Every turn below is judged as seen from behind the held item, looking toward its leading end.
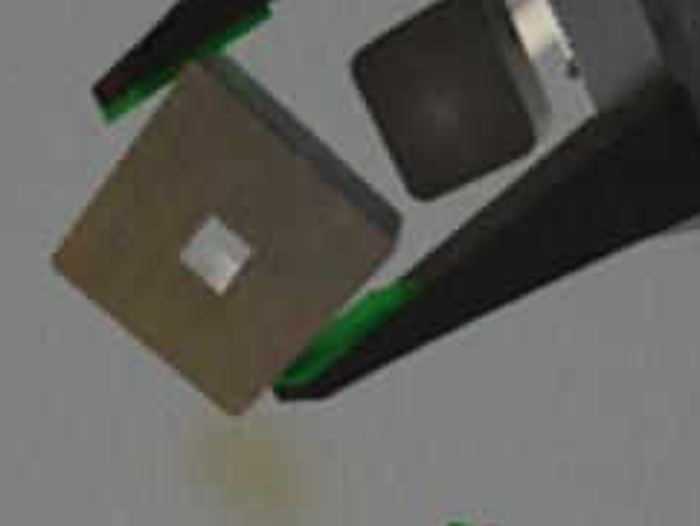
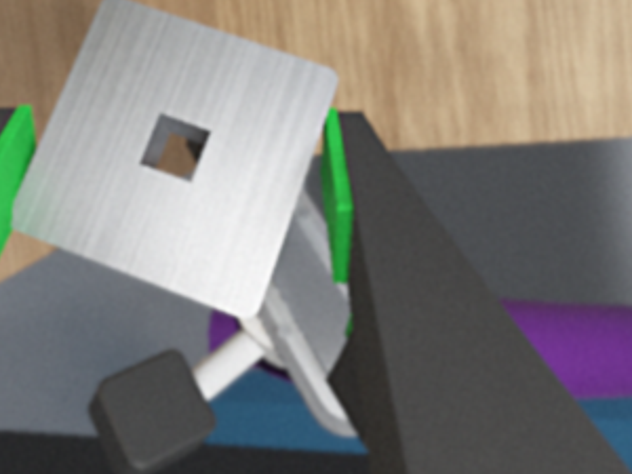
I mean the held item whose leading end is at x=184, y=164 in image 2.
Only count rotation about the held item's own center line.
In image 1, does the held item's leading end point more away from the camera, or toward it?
Toward

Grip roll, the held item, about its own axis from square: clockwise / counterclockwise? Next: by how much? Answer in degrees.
Clockwise, 19°
